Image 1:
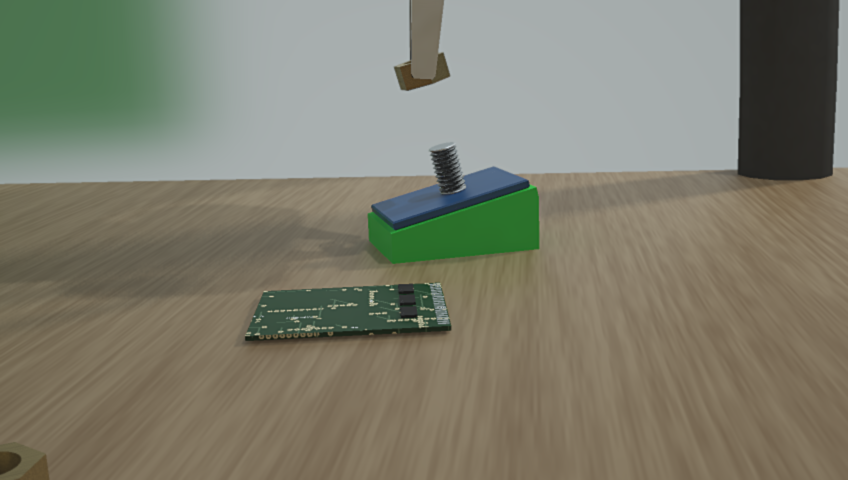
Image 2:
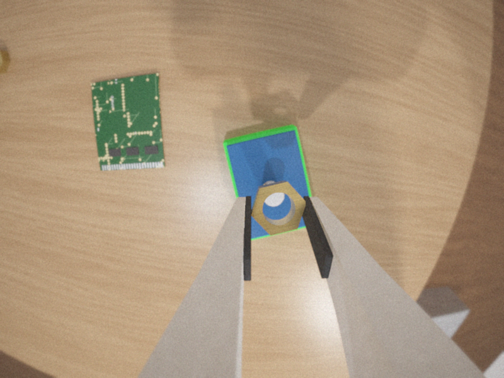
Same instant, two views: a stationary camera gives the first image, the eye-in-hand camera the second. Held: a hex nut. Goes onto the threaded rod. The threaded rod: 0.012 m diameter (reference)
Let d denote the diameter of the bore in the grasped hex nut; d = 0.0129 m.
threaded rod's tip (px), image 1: (441, 146)
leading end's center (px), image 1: (425, 83)
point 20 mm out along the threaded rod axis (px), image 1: (430, 99)
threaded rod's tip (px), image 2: (273, 195)
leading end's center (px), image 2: (276, 205)
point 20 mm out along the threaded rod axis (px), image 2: (276, 202)
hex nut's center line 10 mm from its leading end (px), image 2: (279, 209)
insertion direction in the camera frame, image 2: [0.00, -0.13, 0.99]
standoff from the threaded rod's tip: 27.1 mm
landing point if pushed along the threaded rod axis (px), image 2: (271, 195)
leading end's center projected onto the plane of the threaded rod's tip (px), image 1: (441, 146)

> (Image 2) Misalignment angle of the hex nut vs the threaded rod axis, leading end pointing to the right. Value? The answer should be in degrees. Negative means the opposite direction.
-0.9

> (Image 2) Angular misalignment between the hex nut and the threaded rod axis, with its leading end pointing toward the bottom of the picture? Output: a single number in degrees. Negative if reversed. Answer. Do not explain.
2.5

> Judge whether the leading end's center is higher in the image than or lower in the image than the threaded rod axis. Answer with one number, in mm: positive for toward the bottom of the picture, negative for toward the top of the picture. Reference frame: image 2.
-0.2
